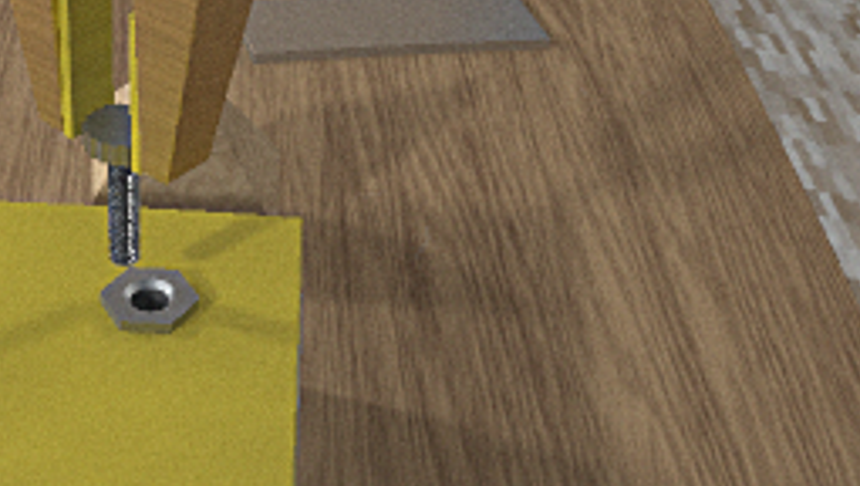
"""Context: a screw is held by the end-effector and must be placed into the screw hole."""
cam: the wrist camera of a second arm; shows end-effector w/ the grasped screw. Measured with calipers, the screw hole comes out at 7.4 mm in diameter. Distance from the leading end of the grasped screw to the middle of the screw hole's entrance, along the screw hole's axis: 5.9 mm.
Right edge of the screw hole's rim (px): [169, 294]
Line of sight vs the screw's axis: 52.3°
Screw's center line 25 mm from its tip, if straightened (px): [123, 146]
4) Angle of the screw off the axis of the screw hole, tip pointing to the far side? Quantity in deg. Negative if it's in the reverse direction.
0.3
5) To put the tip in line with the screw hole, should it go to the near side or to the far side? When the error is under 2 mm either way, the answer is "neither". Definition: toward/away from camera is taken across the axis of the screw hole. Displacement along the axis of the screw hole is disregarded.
Near side
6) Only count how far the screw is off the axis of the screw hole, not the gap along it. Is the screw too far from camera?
Yes
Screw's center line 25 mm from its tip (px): [124, 146]
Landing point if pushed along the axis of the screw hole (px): [124, 281]
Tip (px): [124, 257]
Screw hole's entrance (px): [149, 294]
